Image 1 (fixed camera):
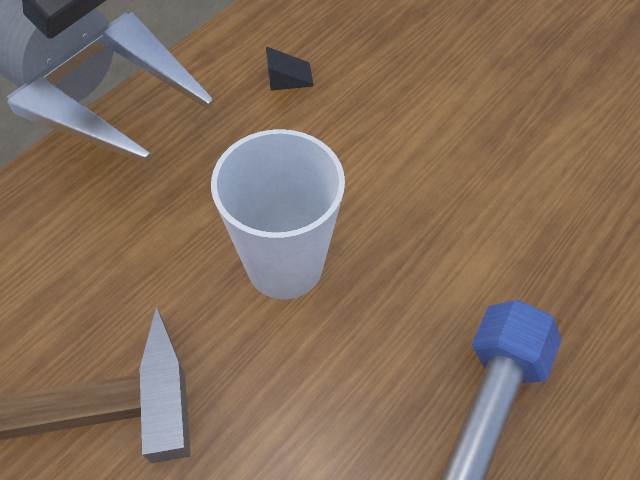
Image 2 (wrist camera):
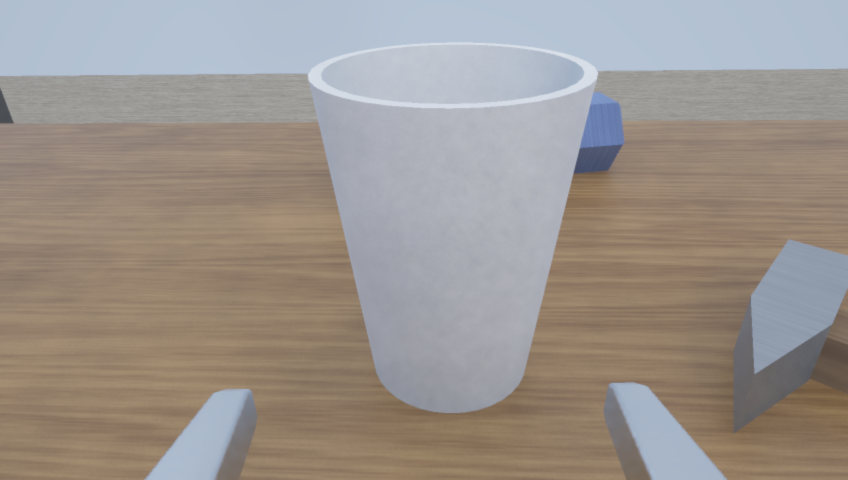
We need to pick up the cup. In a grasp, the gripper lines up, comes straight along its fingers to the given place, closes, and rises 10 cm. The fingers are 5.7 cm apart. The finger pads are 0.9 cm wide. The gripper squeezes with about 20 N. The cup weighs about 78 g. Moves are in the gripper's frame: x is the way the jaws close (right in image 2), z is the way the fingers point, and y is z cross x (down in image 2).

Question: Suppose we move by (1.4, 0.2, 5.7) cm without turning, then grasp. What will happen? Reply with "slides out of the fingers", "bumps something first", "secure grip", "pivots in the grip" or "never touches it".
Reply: never touches it

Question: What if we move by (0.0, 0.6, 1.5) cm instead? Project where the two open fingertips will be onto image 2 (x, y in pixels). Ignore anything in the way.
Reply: (281, 369) and (579, 364)

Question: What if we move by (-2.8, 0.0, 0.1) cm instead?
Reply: (88, 401) and (434, 395)
